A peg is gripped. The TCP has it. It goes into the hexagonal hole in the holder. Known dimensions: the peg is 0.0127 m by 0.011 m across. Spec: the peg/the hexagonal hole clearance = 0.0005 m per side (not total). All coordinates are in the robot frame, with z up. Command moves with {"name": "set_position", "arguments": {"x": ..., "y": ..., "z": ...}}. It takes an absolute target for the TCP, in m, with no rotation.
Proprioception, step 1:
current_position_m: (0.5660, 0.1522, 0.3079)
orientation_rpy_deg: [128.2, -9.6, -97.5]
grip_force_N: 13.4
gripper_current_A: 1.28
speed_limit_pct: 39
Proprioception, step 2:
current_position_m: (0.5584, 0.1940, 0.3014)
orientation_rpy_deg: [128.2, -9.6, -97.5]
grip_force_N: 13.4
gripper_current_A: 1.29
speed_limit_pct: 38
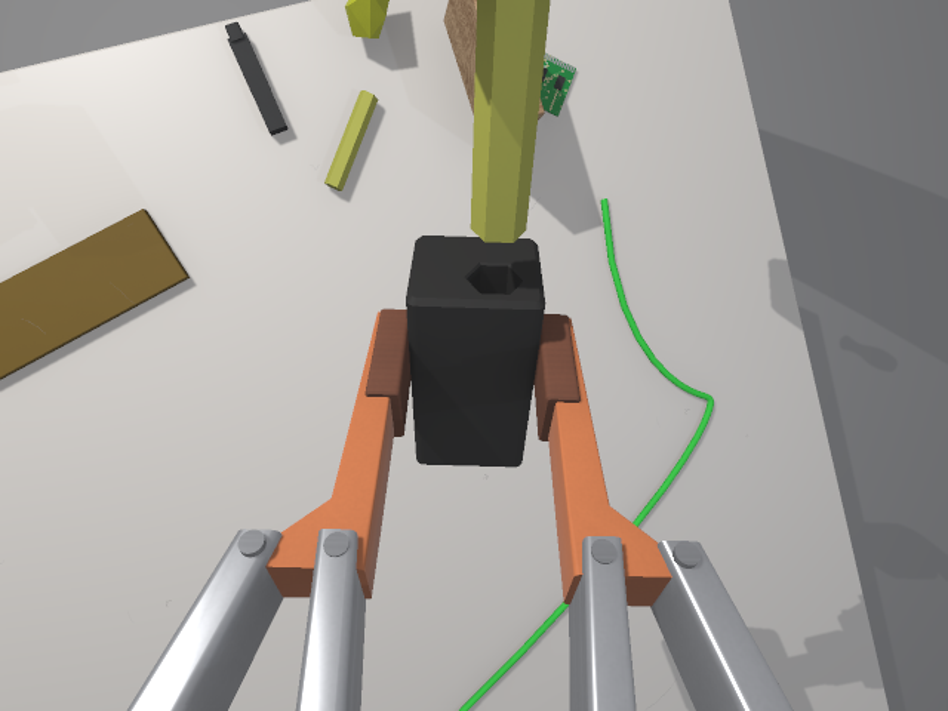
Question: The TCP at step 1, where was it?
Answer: (0.5660, 0.1522, 0.3079)

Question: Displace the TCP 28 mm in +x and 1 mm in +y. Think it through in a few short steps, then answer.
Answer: Now at (0.5584, 0.1940, 0.3014)
Move by (0.0280, 0.0010, 0.0000)
x: 0.5584 + 0.0280 = 0.5864
y: 0.1940 + 0.0010 = 0.1950
z: 0.3014 + 0.0000 = 0.3014
Answer: {"name": "set_position", "arguments": {"x": 0.5864, "y": 0.1950, "z": 0.3014}}
